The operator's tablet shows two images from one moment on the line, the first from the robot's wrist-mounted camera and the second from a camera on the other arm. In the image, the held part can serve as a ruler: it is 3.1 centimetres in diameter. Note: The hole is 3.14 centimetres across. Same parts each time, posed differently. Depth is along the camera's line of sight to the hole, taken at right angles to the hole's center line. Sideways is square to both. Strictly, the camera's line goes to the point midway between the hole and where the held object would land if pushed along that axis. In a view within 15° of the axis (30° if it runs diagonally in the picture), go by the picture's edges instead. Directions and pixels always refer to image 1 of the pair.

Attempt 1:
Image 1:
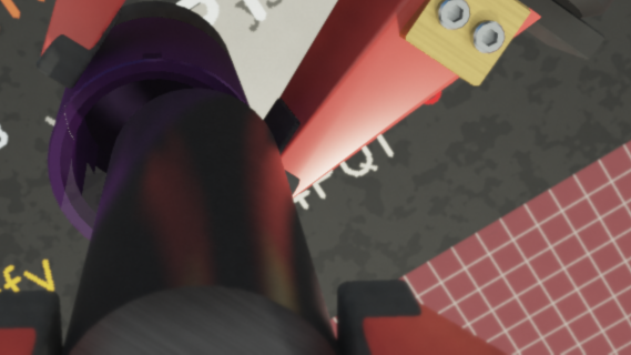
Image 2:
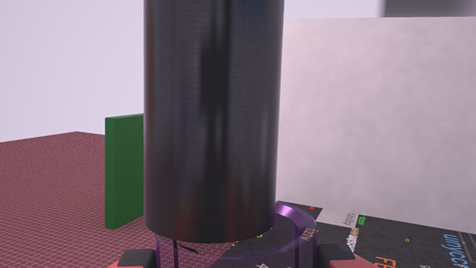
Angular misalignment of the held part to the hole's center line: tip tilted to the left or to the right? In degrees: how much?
right, 3°
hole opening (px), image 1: (156, 163)
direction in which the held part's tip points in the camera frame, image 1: [-0.02, -0.23, 0.97]
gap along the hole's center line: 3 mm

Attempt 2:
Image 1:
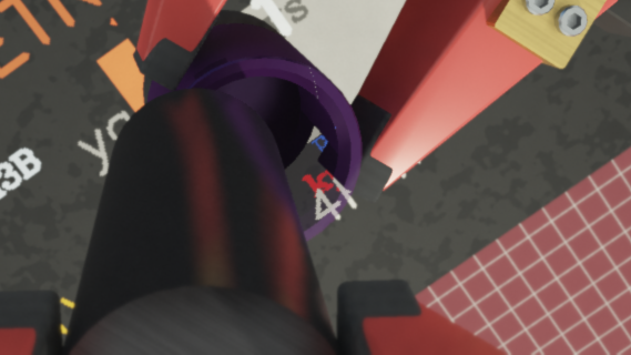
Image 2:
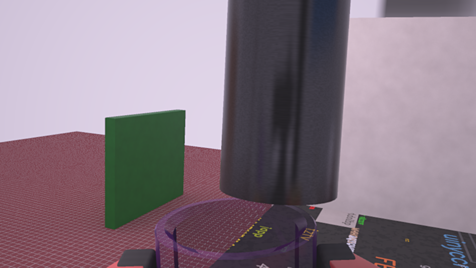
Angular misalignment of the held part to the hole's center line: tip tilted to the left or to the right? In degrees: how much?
right, 6°
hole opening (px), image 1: (260, 158)
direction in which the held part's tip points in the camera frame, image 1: [-0.02, -0.23, 0.97]
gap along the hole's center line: 6 mm

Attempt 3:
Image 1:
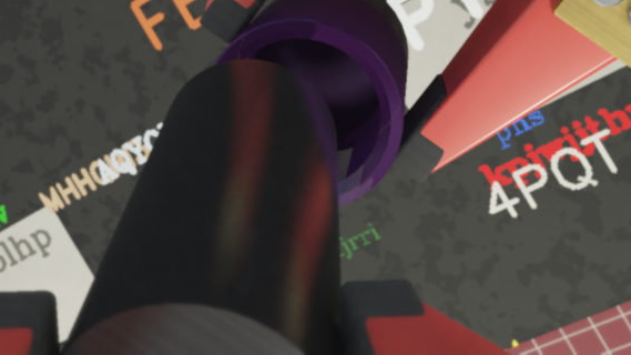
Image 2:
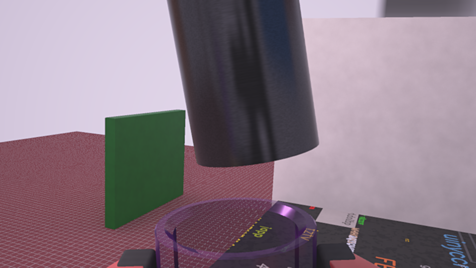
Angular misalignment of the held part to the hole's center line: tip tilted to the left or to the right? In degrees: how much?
left, 8°
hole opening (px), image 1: (299, 118)
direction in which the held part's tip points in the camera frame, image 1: [0.13, -0.32, 0.94]
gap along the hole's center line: 17 mm

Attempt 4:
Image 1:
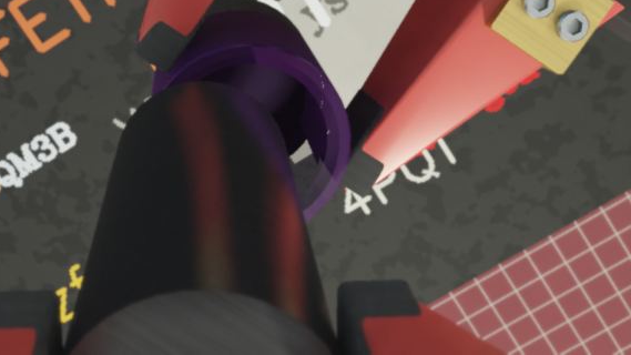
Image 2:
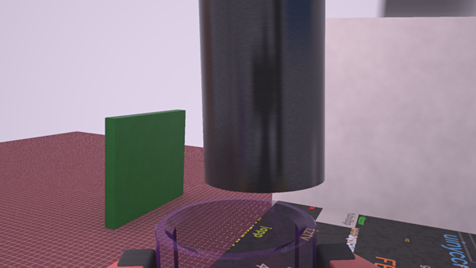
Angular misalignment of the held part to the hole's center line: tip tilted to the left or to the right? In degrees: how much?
right, 1°
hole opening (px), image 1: (248, 145)
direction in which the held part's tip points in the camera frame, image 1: [0.00, -0.25, 0.97]
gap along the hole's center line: 10 mm

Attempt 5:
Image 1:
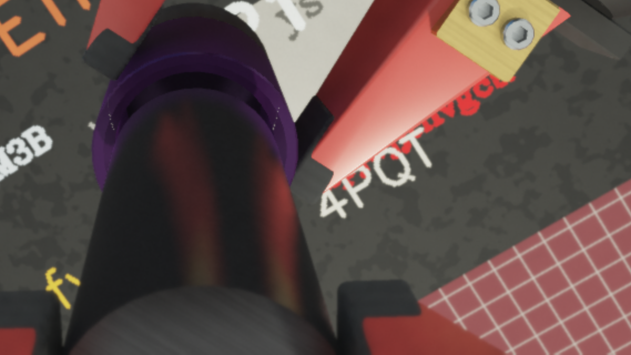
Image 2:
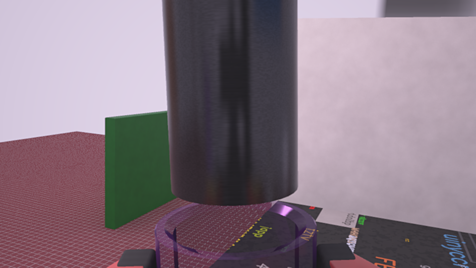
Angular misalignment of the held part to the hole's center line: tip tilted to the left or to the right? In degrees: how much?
0°
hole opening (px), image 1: (195, 152)
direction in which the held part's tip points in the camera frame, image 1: [-0.02, -0.23, 0.97]
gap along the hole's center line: 9 mm
